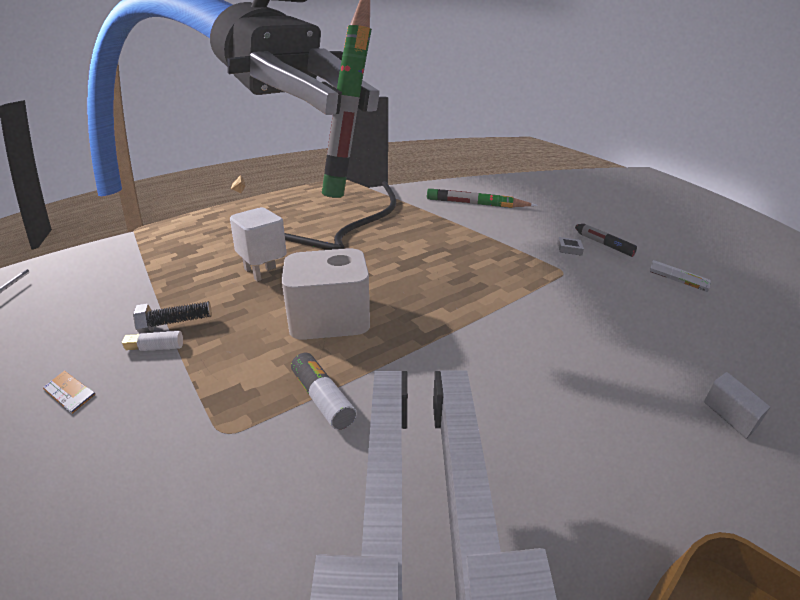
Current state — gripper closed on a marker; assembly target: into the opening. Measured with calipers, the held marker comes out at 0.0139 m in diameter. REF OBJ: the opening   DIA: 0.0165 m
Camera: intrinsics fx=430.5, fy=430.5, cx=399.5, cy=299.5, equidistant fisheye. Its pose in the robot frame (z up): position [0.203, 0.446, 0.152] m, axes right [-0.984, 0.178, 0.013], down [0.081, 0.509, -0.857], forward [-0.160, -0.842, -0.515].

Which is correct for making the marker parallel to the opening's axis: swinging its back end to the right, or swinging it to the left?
Left

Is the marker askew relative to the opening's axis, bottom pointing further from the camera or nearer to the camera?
Nearer

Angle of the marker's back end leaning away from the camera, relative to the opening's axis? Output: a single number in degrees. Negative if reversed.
4

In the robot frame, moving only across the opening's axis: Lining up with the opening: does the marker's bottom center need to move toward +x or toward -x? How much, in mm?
-x, 2.2 mm

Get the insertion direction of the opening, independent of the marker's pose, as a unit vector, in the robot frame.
[0.00, 0.00, -1.00]

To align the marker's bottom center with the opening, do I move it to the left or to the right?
Right

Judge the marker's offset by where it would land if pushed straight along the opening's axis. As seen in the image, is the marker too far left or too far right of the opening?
Too far left

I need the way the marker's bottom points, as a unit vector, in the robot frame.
[0.18, 0.06, -0.98]

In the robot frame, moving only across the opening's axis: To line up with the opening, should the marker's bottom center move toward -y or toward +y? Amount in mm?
+y, 1.3 mm

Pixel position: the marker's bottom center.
[332, 195]

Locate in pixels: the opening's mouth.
[339, 260]

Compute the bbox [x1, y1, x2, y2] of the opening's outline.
[326, 255, 352, 266]

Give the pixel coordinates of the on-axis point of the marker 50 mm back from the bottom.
[344, 114]

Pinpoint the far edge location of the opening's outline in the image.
[339, 255]

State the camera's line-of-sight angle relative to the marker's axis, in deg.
77 degrees

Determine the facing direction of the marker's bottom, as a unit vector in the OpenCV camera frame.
[-0.18, 0.89, 0.42]

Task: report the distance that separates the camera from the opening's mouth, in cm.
28.1 cm

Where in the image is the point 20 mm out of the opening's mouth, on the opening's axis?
[337, 231]

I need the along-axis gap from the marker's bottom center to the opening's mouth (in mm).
43.6 mm

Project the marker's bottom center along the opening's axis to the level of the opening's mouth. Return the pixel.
[336, 259]
